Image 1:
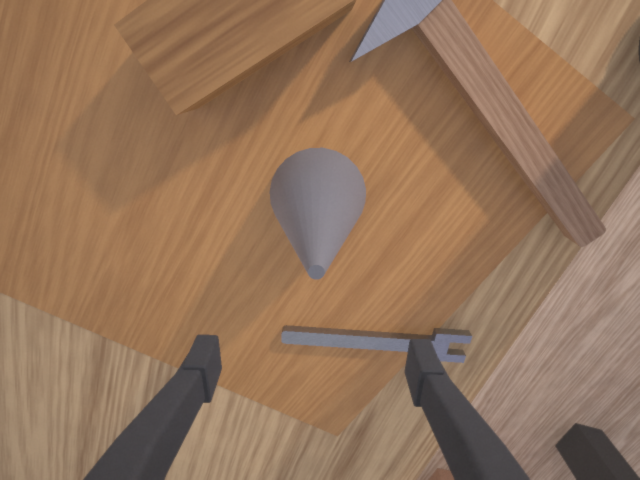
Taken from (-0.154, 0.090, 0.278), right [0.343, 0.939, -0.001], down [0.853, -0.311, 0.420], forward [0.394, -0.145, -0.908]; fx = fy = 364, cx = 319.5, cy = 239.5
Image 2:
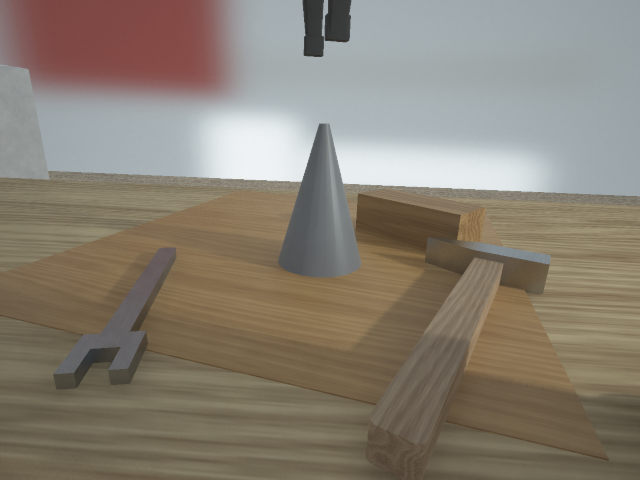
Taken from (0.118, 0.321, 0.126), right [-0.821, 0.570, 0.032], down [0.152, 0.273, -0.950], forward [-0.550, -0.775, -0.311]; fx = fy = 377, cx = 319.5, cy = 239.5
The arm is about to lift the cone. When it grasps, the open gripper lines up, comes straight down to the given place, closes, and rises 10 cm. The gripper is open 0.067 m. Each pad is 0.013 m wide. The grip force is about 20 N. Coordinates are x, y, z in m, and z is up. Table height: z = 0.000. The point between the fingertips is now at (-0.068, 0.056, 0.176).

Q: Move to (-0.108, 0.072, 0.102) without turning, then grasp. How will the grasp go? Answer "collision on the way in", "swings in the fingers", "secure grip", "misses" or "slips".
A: misses
